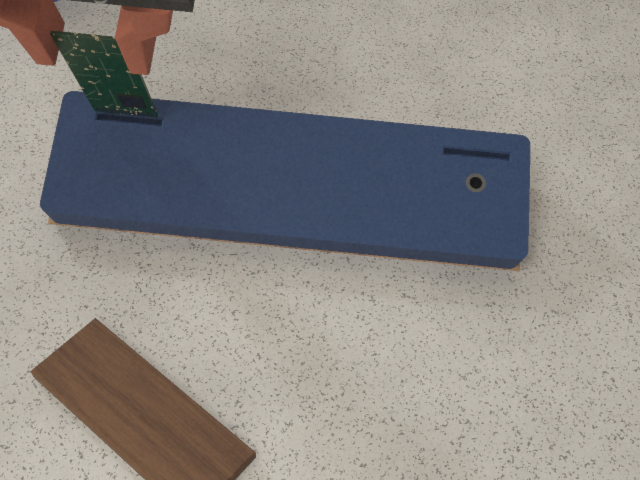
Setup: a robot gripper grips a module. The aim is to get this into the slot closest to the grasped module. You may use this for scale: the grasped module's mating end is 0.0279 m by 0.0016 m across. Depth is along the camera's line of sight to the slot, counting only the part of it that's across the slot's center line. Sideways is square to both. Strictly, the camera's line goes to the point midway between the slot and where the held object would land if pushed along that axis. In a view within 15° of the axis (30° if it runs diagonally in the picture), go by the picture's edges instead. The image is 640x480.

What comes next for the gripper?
It's lined up and straight, so slide it straight in.
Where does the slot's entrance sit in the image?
(129,119)
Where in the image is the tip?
(126,112)
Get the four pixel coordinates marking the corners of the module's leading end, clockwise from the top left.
(95,108), (158,114), (157,117), (94,111)
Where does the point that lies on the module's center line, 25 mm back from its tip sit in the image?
(112,85)
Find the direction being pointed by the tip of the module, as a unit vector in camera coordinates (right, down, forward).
[-0.02, 0.29, 0.96]
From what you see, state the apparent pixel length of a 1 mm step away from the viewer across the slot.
2.0
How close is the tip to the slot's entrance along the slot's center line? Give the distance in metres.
0.0065 m
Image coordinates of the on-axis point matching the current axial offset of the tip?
(126,112)
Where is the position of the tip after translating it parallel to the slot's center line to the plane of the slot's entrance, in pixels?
(129,119)
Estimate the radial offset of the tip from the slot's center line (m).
0.0002
